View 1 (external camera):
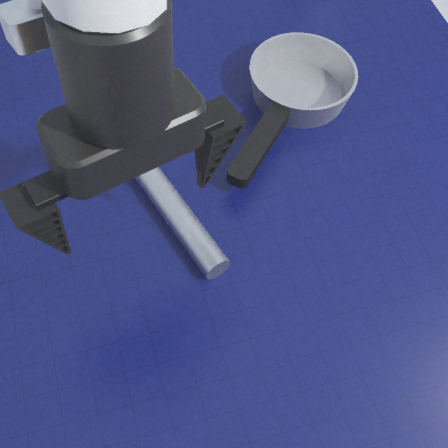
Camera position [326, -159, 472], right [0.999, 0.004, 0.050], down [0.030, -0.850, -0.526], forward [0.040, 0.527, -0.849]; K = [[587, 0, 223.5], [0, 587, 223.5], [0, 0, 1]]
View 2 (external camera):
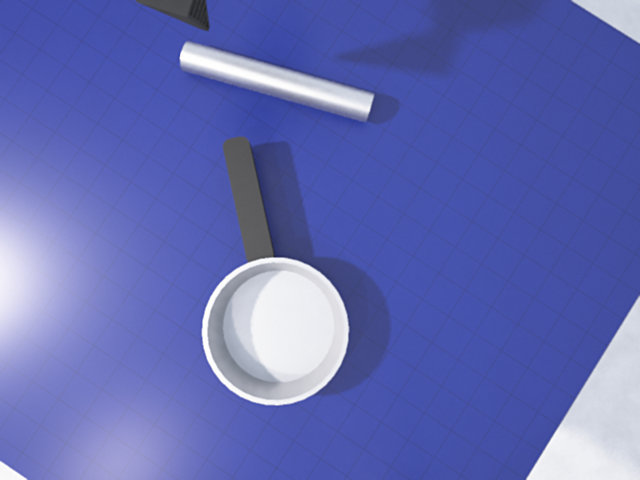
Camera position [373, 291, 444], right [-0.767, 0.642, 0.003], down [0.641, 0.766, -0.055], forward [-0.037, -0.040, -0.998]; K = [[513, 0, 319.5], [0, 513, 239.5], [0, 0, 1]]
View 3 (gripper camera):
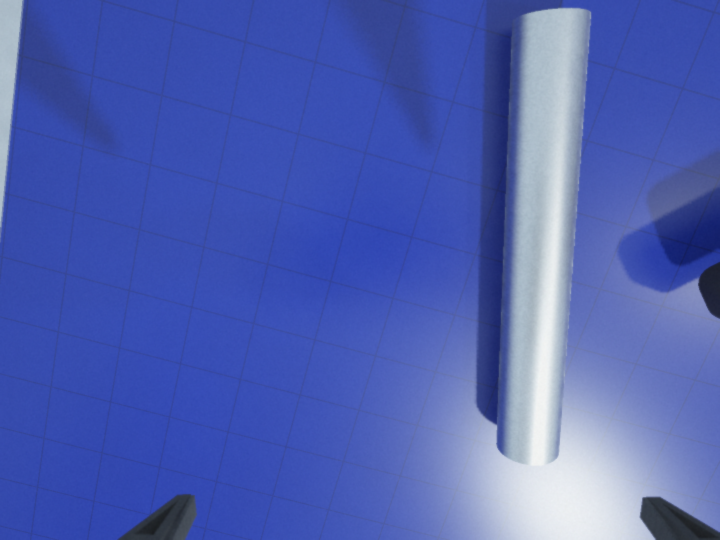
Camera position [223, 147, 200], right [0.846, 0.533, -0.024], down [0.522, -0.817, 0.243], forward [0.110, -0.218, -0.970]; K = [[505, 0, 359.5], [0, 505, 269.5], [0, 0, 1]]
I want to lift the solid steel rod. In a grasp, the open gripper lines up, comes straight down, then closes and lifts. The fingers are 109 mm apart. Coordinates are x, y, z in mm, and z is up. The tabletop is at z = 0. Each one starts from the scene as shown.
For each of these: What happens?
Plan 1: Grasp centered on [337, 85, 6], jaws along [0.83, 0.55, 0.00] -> It swings in the fingers, since they grip too far from its center of mass.
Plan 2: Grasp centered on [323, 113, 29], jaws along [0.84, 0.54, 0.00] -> The fingers miss it, and close on air.
